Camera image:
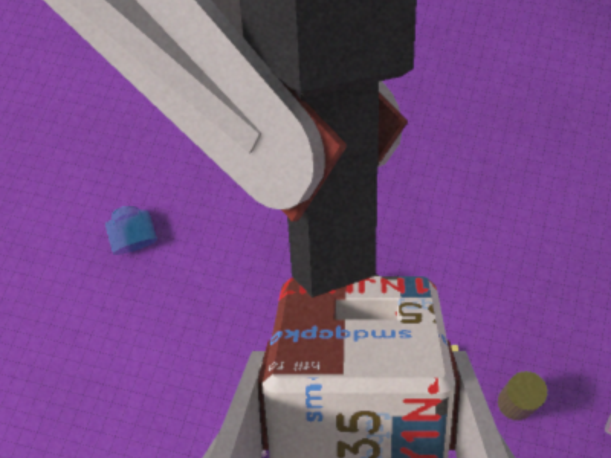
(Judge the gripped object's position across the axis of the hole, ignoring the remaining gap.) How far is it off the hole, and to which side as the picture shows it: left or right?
5.0 mm to the left

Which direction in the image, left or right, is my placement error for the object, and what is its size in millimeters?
Left, 5.0 mm

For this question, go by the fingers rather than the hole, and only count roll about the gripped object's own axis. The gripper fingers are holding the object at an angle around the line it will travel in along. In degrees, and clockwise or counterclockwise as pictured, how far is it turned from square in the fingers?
25 degrees, clockwise

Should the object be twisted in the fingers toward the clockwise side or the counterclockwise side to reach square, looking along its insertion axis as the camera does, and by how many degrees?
the counterclockwise side, 25 degrees

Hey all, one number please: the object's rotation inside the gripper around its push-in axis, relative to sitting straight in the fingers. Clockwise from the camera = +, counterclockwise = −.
25°

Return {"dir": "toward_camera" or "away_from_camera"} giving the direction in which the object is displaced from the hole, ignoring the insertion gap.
{"dir": "toward_camera"}

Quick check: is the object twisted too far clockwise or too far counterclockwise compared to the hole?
counterclockwise

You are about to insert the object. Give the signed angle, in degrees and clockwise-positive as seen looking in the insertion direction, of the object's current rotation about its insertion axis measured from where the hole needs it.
-31°

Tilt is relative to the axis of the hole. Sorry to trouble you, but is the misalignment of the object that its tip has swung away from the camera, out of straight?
Yes

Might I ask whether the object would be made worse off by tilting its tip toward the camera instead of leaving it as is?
No
